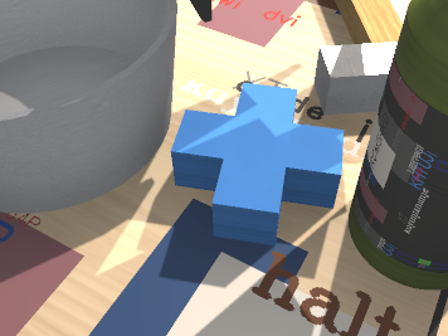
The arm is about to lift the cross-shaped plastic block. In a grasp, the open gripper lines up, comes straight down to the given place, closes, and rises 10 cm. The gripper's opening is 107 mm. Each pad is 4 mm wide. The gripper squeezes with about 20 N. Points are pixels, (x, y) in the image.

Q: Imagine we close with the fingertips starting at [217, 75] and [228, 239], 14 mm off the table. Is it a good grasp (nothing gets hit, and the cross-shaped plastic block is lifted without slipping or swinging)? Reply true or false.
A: true
